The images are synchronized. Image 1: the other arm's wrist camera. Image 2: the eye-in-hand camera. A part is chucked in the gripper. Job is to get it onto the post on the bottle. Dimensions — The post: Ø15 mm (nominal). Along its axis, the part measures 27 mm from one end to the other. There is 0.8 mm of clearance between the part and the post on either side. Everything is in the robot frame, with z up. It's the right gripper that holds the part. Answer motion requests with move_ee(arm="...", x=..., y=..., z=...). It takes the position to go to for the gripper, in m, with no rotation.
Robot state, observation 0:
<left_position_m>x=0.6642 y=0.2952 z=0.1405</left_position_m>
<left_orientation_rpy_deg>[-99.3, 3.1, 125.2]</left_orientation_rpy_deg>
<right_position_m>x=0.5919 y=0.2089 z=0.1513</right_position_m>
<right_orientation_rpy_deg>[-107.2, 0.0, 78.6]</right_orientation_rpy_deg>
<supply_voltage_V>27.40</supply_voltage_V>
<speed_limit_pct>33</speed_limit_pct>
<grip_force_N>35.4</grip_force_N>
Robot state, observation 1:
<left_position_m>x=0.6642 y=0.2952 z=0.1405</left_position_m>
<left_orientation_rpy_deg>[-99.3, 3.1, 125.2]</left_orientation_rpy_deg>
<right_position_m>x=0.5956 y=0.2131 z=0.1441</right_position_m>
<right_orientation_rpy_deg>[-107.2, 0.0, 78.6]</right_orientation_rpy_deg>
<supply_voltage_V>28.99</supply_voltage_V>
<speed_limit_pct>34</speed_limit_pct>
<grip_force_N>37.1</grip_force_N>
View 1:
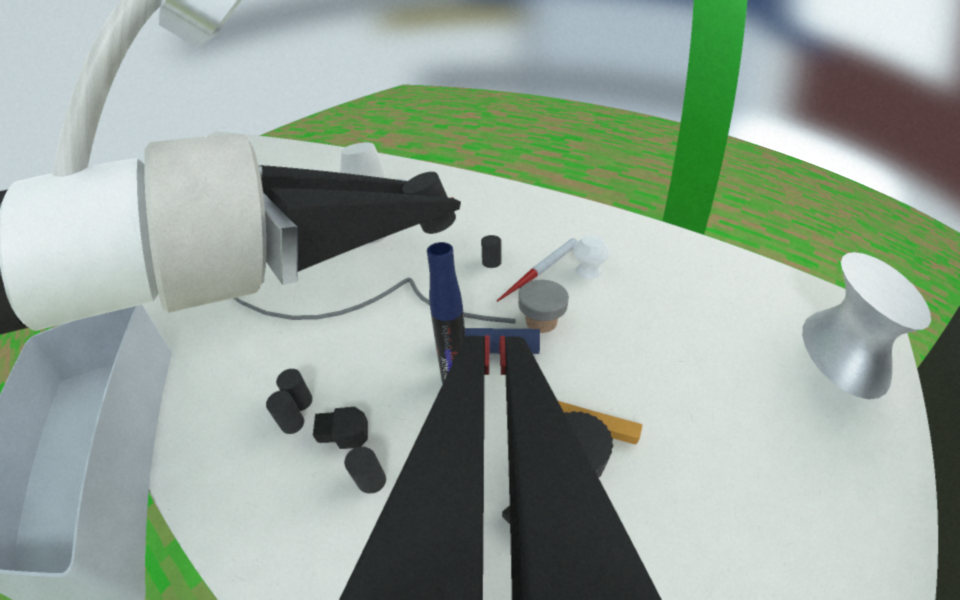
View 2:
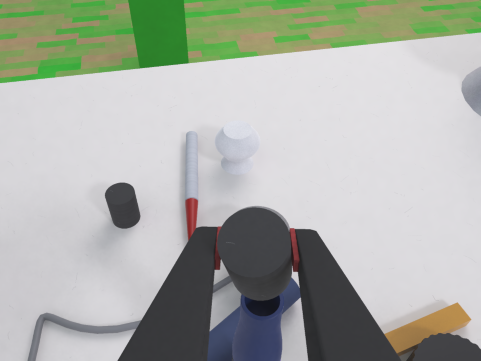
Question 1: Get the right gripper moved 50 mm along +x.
move_ee(arm="right", x=0.6456, y=0.2131, z=0.1441)

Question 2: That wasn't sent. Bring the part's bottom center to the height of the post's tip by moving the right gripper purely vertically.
move_ee(arm="right", x=0.5956, y=0.2131, z=0.1287)
